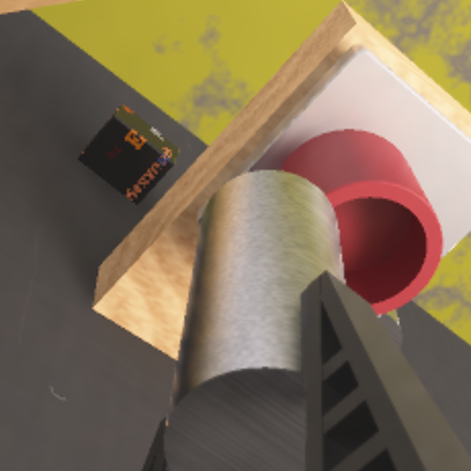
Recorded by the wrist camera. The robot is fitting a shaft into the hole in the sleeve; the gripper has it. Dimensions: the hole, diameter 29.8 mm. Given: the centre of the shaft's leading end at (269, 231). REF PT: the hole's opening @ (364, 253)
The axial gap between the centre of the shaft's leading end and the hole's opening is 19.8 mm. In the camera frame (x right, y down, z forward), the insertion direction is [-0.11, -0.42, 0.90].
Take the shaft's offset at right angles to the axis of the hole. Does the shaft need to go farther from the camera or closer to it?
Farther from the camera, by 24.6 mm.

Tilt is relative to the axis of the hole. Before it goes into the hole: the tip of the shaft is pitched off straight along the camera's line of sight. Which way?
Away from the lens

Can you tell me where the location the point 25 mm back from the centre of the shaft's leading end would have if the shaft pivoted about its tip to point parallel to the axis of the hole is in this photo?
(282, 305)

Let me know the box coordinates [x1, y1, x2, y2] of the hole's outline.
[302, 197, 426, 305]

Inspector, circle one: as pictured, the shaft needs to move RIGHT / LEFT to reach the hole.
Right

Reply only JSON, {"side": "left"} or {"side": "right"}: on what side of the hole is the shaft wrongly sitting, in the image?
{"side": "left"}

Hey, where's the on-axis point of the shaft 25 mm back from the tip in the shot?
(267, 305)

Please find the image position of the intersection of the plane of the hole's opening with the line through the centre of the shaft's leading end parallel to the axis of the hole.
(261, 185)

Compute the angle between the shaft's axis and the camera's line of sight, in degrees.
30°

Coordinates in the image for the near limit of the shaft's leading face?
(251, 172)
